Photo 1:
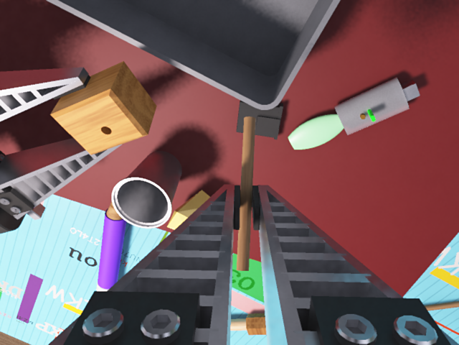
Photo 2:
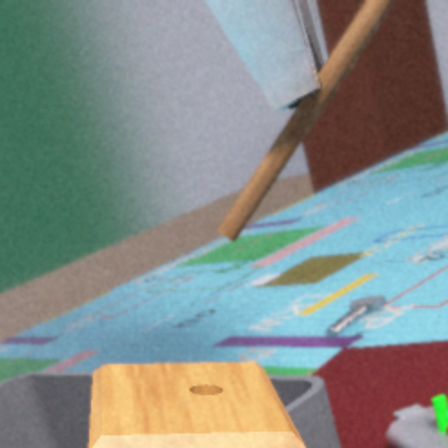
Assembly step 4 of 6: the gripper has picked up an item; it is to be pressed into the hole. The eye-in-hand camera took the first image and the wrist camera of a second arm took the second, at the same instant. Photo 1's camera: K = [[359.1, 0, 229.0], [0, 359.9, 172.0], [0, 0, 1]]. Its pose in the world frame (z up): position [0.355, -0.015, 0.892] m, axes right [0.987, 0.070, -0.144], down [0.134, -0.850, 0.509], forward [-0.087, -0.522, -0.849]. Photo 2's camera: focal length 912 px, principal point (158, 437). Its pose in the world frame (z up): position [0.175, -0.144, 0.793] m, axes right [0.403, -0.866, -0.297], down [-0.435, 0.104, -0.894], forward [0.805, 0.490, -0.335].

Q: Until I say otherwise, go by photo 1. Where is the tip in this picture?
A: (249, 118)

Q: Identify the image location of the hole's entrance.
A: (106, 130)

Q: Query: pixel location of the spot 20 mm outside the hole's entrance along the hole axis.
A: (92, 162)

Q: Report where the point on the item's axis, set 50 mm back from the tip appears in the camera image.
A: (243, 251)

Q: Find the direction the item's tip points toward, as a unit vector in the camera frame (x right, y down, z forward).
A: [0.05, -0.98, 0.17]

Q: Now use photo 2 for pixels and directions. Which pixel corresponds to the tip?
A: (227, 234)

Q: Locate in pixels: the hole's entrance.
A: (206, 389)

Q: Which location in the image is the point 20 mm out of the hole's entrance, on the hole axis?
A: (208, 246)

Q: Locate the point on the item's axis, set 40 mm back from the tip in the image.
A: (345, 54)

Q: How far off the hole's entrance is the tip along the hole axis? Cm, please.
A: 1.2 cm

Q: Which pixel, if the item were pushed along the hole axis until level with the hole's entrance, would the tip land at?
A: (225, 290)

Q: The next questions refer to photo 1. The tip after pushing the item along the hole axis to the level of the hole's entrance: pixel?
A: (250, 100)

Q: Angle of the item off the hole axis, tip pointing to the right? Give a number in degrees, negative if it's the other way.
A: -8

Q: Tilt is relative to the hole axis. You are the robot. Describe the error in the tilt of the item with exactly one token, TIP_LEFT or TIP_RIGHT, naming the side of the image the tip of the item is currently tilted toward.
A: TIP_LEFT

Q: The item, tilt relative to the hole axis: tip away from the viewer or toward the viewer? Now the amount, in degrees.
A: Toward, 32°

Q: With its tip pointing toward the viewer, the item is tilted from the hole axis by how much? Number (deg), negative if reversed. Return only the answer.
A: 32

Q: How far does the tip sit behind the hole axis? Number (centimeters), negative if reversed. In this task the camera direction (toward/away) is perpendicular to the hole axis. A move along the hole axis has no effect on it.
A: -3.6
